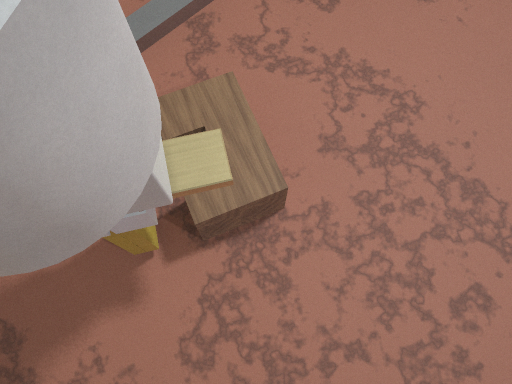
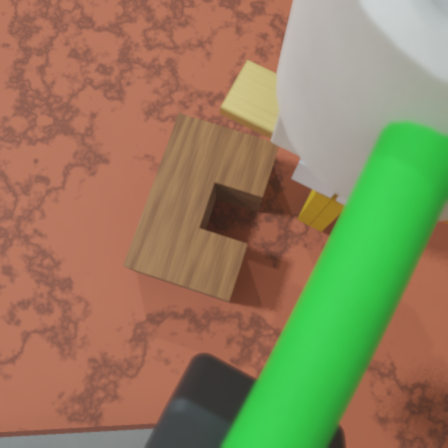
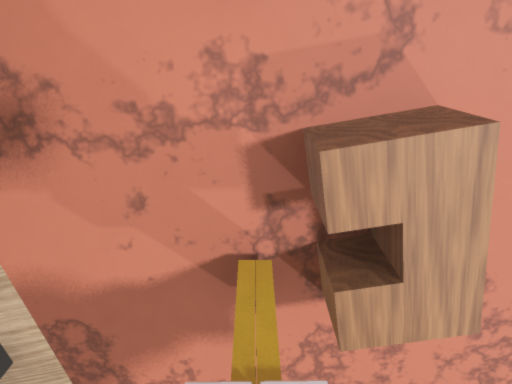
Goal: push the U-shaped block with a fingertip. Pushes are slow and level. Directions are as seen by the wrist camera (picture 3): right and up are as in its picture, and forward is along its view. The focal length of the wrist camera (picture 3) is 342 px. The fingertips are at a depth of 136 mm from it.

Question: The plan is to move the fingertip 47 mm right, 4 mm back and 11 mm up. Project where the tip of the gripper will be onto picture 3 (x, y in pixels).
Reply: (376, 257)

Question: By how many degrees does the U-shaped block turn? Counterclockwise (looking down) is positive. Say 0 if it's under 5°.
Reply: 25
